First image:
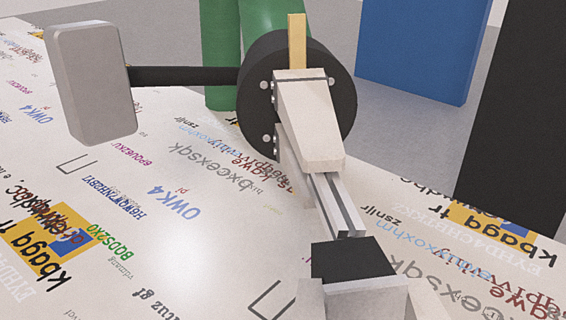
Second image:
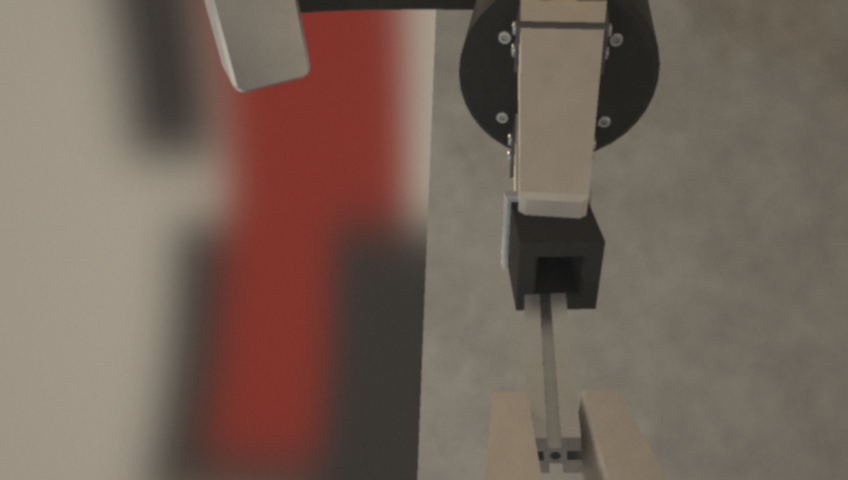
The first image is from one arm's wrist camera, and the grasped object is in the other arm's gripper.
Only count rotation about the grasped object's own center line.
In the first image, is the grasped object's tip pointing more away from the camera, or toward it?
toward
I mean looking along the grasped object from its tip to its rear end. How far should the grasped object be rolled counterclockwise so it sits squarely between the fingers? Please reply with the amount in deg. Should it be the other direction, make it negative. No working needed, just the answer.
7
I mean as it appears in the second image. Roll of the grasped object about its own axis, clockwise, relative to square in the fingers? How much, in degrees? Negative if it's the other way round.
-7
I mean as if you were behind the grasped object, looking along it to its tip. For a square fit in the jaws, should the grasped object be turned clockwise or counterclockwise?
clockwise
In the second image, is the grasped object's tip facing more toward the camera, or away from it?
away
